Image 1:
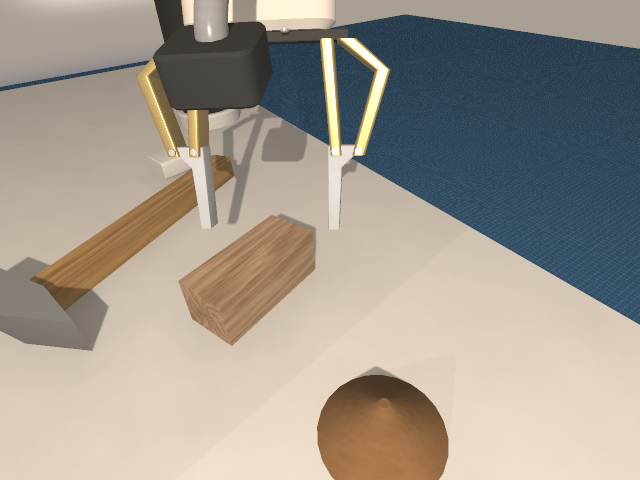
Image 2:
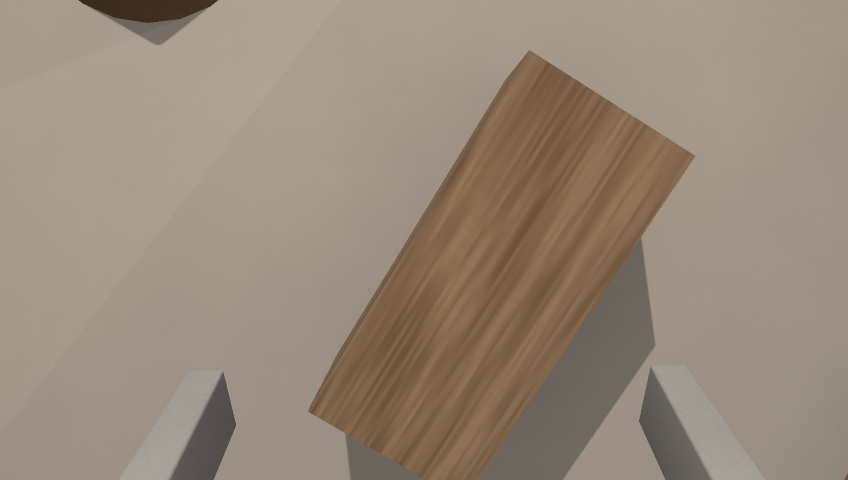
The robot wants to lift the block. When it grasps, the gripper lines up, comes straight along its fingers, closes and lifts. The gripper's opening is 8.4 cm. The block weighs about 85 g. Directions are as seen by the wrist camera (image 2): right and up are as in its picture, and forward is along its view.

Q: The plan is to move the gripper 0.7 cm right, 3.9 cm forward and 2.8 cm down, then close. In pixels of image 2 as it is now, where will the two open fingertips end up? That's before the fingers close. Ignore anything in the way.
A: (305, 459) and (612, 456)

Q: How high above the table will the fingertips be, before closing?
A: 1.2 cm

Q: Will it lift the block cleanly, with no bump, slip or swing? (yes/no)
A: no

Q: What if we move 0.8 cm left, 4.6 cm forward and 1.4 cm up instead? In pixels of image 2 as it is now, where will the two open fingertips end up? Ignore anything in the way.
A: (257, 305) and (550, 301)

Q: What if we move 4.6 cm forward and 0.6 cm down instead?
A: (286, 373) and (580, 370)
